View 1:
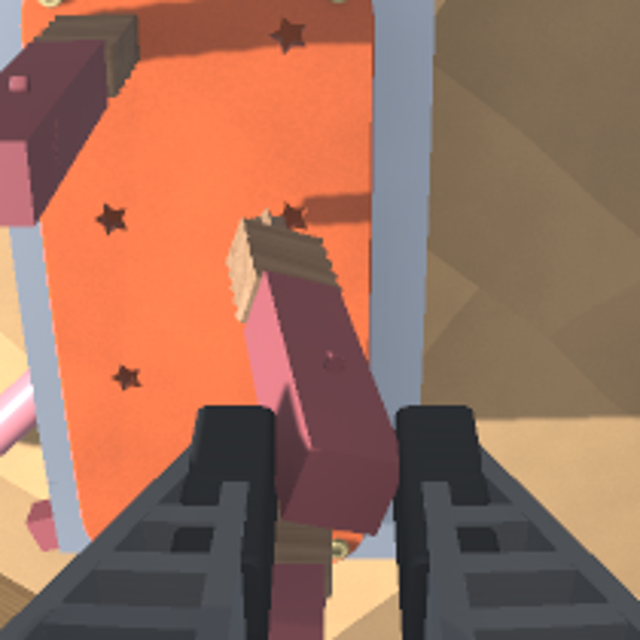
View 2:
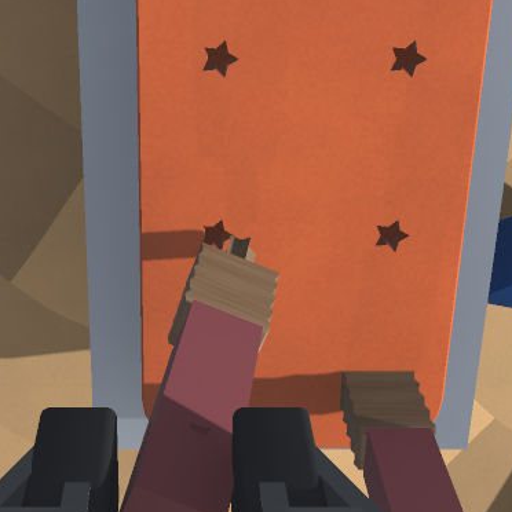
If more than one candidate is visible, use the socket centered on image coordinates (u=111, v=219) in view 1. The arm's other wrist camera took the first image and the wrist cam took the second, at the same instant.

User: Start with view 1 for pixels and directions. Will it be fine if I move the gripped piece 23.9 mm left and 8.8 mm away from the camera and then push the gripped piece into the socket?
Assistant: Not yet. Tilt the gripped piece's rear end 9 deg left and 4 deg away from the camera, pivoting on its tip. Roll it 20 deg counterclockwise, as seen from its rear end. Then make that move, and guide it straight in.
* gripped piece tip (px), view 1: (266, 222)
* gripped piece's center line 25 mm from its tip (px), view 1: (286, 292)
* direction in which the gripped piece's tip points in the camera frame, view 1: [-0.17, -0.40, 0.90]
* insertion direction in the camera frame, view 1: [0.00, -0.42, 0.91]
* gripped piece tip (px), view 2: (240, 247)
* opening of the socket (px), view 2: (391, 235)
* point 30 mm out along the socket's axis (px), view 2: (430, 321)
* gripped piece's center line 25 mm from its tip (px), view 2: (221, 321)
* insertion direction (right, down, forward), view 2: [0.00, -0.42, 0.91]
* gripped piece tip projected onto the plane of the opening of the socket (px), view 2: (239, 240)
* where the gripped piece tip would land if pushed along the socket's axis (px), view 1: (267, 214)
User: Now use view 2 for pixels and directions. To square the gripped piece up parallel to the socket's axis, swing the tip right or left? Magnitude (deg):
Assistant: left, 9 deg
